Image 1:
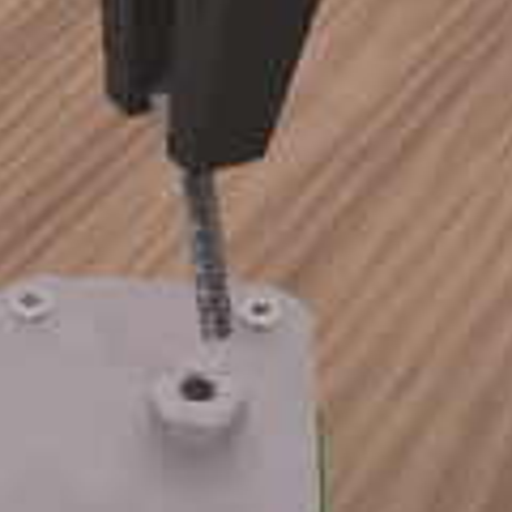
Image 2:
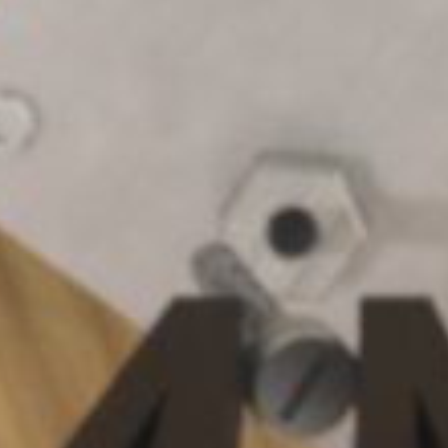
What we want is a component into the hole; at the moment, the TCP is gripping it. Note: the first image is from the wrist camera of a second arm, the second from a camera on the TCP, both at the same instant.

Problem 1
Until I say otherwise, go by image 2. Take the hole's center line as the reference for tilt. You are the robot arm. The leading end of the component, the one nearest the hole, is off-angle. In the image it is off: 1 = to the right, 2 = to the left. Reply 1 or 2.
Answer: 2
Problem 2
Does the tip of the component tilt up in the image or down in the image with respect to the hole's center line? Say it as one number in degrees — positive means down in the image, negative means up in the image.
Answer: -1
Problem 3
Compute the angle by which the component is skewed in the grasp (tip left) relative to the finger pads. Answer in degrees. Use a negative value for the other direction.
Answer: 16
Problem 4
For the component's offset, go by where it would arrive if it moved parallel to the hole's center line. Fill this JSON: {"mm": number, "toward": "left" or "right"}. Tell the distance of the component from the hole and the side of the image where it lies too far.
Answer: {"mm": 4, "toward": "left"}
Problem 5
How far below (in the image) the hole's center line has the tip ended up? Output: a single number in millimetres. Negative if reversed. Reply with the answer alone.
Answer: -1
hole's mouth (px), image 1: (198, 387)
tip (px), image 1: (218, 335)
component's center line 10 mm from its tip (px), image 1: (204, 231)
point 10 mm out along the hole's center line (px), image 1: (199, 309)
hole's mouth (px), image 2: (292, 234)
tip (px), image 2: (212, 264)
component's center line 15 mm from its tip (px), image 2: (271, 341)
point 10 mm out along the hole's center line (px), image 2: (285, 276)
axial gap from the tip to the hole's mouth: 11 mm
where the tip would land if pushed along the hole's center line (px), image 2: (225, 220)
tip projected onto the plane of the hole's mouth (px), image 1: (215, 418)
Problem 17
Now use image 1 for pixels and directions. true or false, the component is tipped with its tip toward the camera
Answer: true
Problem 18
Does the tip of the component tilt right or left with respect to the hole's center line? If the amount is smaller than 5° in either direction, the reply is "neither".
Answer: right
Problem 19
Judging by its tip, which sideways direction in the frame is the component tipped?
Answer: Right
